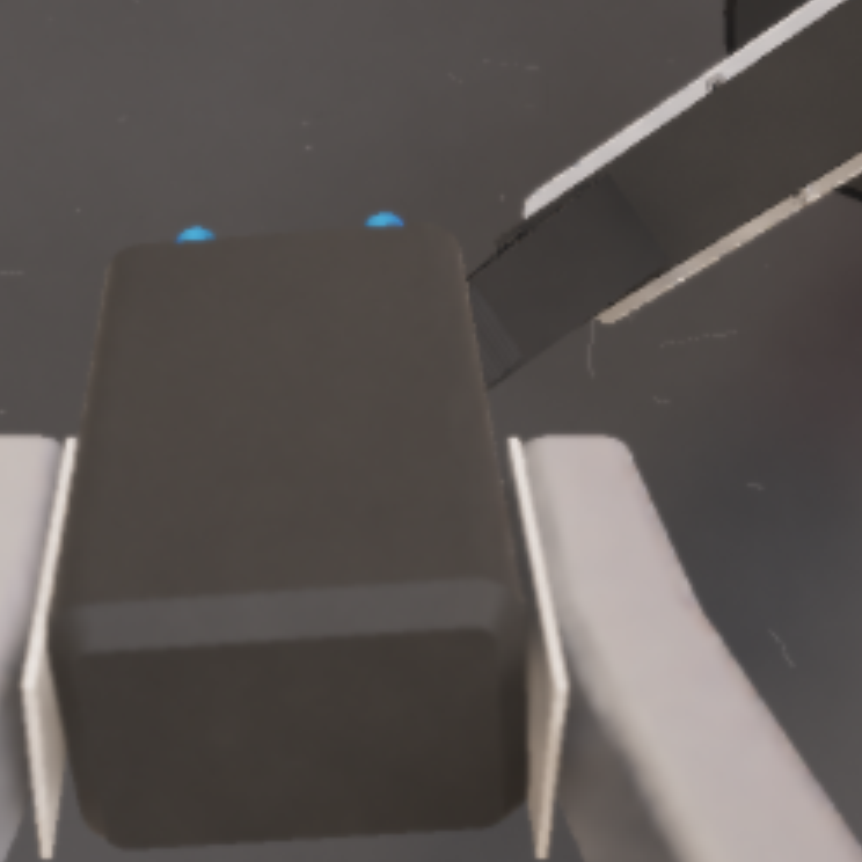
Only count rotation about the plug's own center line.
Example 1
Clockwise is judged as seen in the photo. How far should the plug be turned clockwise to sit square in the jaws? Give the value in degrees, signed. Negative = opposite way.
5
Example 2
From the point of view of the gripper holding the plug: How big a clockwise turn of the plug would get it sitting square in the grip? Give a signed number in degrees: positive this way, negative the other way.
5
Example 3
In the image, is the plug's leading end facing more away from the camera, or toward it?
away
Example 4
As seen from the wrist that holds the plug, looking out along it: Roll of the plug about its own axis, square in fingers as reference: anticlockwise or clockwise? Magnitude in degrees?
anticlockwise, 5 degrees
